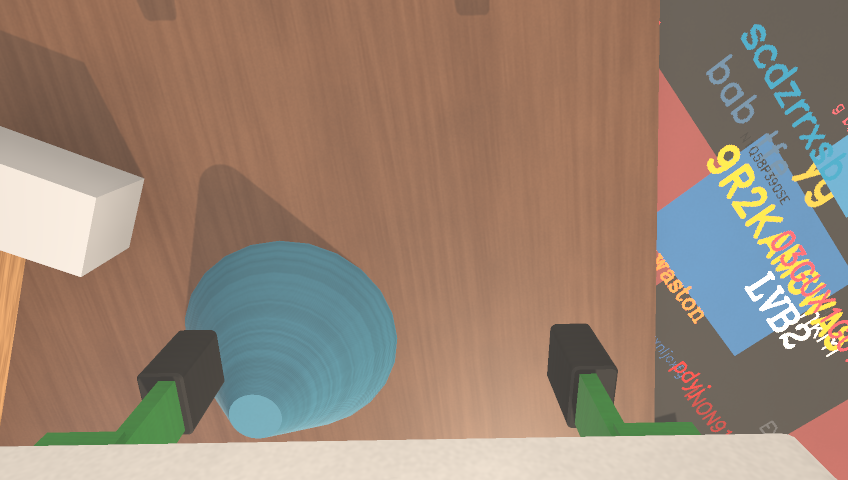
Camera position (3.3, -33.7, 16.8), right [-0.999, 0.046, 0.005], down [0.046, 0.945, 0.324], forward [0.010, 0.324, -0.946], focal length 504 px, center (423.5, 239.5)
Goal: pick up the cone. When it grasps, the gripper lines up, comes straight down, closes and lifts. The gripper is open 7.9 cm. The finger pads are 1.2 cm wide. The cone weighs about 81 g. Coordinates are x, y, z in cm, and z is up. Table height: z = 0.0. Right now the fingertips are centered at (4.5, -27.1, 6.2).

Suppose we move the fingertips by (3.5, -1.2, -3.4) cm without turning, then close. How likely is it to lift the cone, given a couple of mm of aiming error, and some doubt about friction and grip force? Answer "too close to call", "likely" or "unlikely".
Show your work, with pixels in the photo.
Open fingertips: (140, 263) and (404, 259)
Their height above the table: 2.8 cm
Way in: clear.
Between the pads: nothing. They close 1.8 cm to the side of it.
Answer: unlikely
